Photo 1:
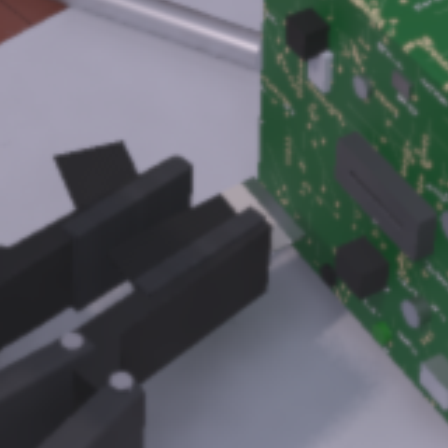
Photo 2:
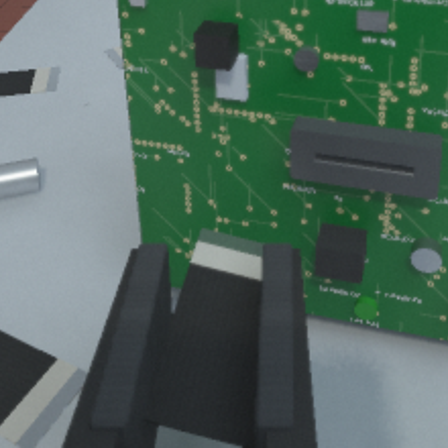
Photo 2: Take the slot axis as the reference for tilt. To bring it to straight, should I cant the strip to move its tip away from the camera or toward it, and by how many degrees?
Tip toward the camera, 3.8°
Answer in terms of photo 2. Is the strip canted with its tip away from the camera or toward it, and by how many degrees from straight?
Tip away from the camera, 3.8°
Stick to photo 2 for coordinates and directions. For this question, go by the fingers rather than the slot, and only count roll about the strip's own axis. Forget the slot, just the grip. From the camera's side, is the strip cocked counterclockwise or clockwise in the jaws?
clockwise
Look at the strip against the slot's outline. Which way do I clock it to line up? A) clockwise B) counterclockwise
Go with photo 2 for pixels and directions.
B
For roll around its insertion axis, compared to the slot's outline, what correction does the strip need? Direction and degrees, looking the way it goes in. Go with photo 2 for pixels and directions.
Counterclockwise 11.6°
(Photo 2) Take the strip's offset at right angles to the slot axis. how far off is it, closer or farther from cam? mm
farther, 21.5 mm
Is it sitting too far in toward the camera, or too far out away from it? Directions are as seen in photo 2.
Too far out away from it
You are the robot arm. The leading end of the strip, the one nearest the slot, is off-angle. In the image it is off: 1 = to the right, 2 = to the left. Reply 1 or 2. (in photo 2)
2
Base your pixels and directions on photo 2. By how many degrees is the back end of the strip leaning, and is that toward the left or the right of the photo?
6.2°, toward the right.
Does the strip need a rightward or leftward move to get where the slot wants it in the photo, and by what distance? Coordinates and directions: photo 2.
Rightward, 18.9 mm
